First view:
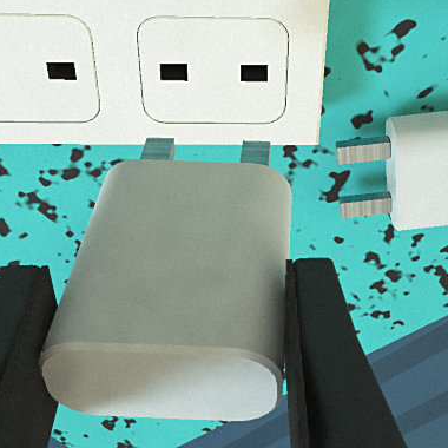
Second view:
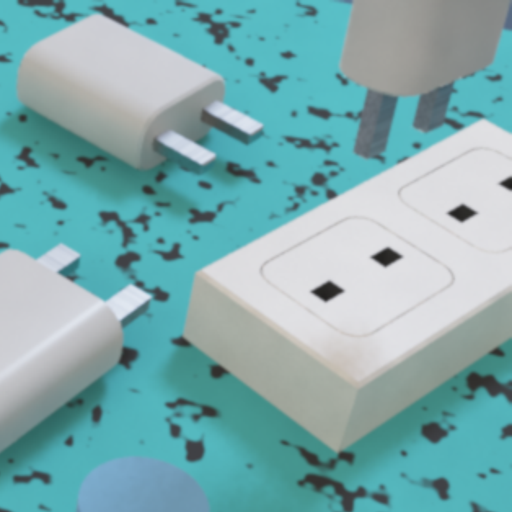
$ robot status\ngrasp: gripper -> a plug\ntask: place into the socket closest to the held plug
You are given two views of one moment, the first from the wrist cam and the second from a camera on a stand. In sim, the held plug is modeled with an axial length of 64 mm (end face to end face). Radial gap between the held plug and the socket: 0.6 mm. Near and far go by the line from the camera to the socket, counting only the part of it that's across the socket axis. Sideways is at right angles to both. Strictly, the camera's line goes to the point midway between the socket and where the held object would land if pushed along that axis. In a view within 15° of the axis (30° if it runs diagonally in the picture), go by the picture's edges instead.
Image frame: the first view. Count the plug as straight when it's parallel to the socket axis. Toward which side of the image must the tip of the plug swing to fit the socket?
Left
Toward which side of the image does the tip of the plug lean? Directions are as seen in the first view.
Right
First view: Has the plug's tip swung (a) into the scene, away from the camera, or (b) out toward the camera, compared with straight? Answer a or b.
b
